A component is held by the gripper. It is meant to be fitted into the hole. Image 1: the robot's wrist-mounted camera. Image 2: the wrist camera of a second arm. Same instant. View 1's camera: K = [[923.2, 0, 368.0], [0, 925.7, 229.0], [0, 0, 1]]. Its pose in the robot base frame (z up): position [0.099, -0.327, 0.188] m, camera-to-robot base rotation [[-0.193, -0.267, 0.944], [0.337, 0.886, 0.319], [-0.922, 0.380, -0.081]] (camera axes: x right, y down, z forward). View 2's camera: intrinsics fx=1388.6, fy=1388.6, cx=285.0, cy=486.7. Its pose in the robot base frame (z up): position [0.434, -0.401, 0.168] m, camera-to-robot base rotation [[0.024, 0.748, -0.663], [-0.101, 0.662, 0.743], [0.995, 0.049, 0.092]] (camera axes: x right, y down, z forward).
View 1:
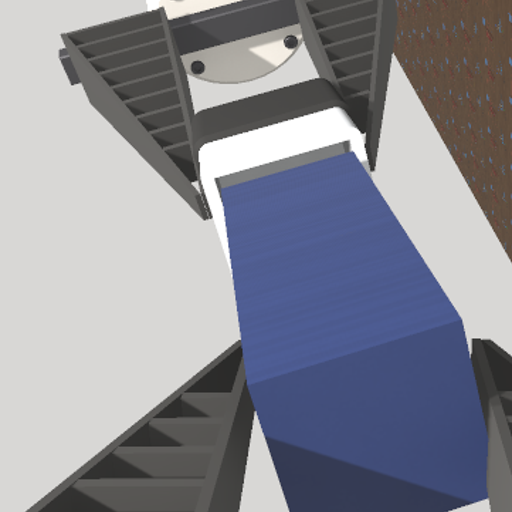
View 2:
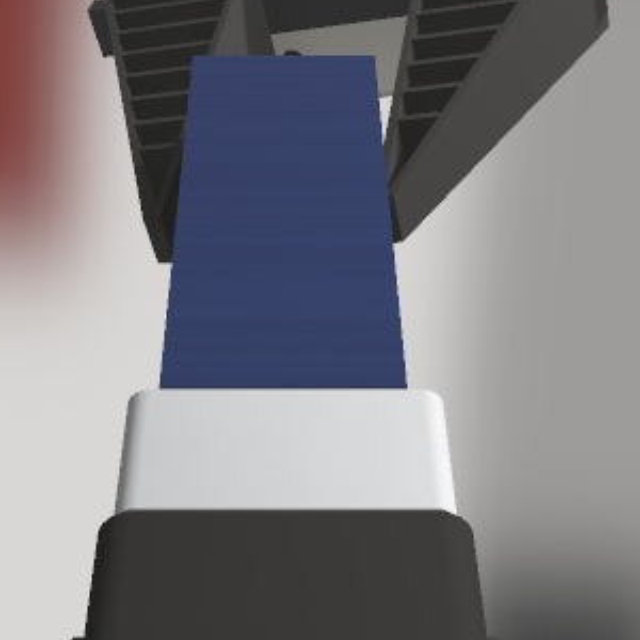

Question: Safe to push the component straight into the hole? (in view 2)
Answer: Yes. It's lined up and straight, so guide it straight in.
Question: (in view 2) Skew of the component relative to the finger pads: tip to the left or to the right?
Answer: right
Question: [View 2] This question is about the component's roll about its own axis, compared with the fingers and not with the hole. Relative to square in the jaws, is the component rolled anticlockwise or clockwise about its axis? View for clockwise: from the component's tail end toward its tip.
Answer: anticlockwise
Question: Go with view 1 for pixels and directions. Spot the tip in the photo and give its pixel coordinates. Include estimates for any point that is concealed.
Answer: (304, 231)
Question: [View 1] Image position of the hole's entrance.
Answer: (300, 222)
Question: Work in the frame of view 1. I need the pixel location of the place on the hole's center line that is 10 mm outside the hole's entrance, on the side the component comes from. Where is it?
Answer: (305, 236)
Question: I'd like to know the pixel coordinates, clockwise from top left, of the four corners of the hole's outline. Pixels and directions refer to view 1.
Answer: (214, 178), (349, 139), (380, 263), (253, 301)
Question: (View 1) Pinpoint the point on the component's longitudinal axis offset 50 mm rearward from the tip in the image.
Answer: (338, 324)
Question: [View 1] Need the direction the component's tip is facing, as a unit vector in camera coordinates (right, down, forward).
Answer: [-0.19, -0.34, 0.92]
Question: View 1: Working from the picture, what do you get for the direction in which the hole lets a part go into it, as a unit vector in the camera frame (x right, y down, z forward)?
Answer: [-0.19, -0.34, 0.92]
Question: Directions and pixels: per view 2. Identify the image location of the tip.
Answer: (283, 476)
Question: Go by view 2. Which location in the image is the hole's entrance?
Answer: (285, 503)
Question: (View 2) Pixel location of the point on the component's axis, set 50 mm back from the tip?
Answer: (283, 263)
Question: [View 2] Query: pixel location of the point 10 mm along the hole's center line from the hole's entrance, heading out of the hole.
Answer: (285, 452)
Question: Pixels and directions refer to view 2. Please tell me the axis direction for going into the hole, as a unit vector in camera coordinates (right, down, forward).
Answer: [0.00, 0.69, -0.72]
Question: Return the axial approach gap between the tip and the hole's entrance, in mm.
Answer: 5.5 mm
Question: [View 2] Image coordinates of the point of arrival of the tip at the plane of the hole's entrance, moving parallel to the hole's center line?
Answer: (283, 505)
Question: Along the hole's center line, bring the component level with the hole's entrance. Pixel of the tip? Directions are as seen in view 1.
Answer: (302, 223)
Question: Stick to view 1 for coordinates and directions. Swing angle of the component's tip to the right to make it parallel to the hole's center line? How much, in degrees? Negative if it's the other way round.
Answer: 0
